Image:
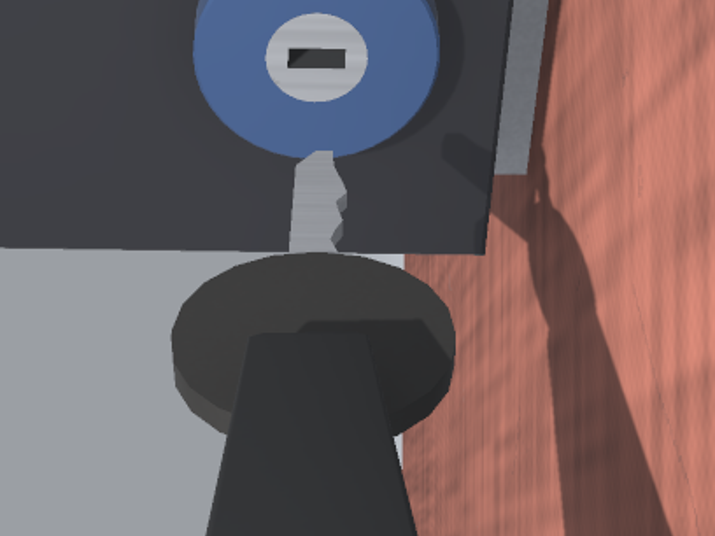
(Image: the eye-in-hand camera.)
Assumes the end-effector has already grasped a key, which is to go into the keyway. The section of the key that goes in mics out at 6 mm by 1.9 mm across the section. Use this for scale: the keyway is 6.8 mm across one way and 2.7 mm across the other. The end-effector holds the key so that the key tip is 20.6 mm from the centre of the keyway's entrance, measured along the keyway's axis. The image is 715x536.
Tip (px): [324, 158]
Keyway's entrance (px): [316, 58]
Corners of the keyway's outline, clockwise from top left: [288, 47], [345, 48], [344, 68], [287, 67]
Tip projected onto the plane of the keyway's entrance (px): [322, 57]
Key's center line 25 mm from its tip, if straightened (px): [327, 302]
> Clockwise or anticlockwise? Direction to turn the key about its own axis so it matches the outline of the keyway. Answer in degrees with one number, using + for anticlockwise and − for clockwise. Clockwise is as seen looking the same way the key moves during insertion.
-2.1
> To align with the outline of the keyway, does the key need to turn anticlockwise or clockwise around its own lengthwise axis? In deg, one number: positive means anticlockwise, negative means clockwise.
-2.1
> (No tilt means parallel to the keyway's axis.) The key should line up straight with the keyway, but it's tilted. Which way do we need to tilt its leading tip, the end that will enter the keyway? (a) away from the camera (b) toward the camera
b
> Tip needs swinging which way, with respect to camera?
Toward the camera.
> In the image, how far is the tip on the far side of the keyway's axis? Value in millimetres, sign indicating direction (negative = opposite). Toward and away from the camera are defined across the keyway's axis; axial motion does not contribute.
0
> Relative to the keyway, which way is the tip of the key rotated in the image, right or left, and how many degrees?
Right, 2.4 degrees
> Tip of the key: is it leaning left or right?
Right.
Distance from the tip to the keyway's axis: 1 mm
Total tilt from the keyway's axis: 3.4°
